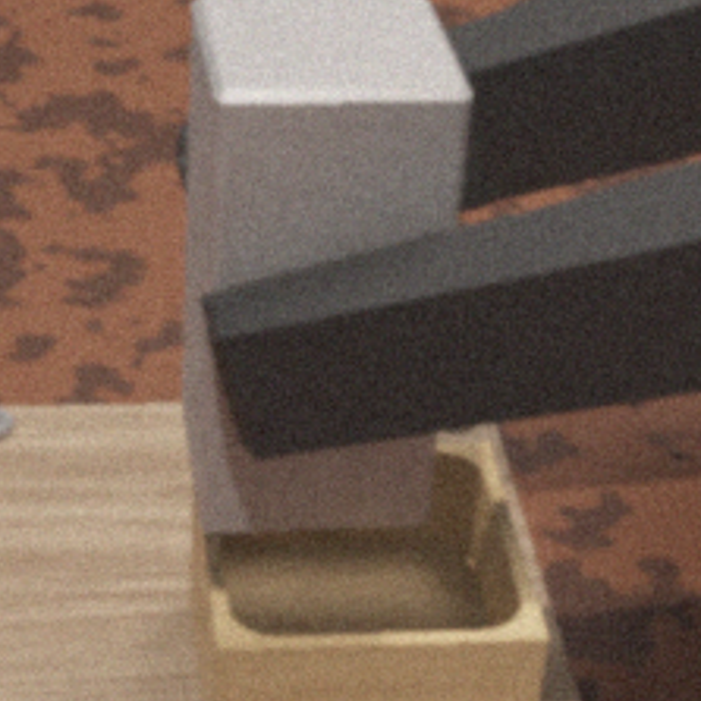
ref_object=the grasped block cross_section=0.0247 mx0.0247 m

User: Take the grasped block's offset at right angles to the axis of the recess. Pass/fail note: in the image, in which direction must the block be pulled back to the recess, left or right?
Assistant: Right
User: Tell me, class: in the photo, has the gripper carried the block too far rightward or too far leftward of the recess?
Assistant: It has carried it too far leftward.
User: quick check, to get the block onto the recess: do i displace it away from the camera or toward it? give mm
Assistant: away from the camera, 1 mm
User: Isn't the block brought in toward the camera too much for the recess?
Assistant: Yes
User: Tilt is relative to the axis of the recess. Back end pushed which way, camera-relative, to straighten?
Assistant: Toward the camera.
